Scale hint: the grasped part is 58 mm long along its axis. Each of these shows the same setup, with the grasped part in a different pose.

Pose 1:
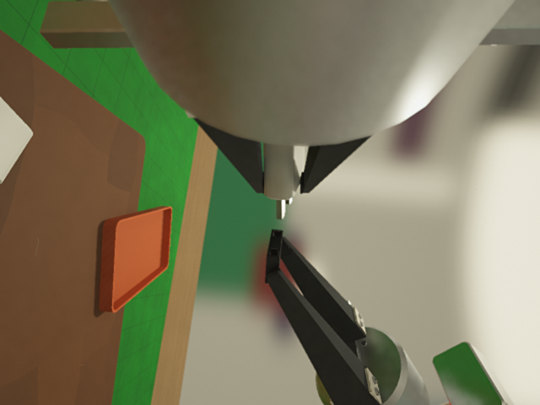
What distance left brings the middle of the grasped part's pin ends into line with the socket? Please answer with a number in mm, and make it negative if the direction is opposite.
4.3
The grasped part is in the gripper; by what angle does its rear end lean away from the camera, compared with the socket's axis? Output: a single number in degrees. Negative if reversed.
-2
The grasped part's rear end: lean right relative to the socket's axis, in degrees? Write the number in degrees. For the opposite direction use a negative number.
-4
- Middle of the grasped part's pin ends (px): [284, 209]
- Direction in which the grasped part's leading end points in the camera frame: [0.01, 0.88, 0.47]

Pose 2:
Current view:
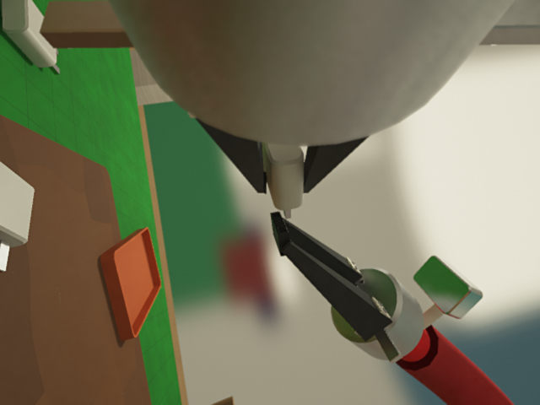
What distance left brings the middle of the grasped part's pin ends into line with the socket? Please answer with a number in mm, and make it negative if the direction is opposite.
5.1
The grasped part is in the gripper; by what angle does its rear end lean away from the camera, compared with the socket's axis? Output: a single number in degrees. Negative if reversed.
-21
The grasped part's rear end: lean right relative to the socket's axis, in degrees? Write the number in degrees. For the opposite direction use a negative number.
2
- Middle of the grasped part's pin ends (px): [283, 203]
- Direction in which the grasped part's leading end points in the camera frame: [0.07, 0.65, 0.76]

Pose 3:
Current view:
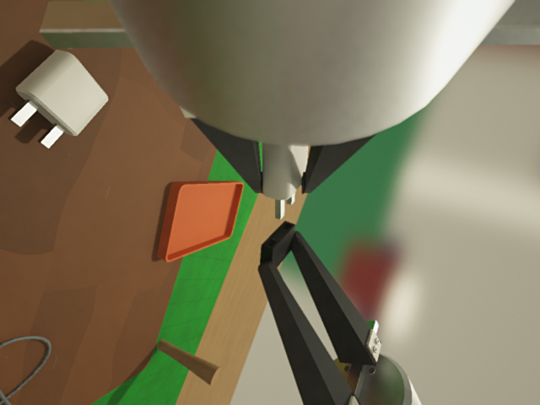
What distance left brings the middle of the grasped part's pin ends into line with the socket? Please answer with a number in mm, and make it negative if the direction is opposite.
2.1
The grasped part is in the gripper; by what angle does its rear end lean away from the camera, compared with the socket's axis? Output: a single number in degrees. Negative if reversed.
2
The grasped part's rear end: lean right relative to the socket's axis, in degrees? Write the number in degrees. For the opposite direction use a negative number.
-5
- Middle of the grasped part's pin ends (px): [285, 209]
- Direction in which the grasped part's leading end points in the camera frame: [0.01, 0.88, 0.47]
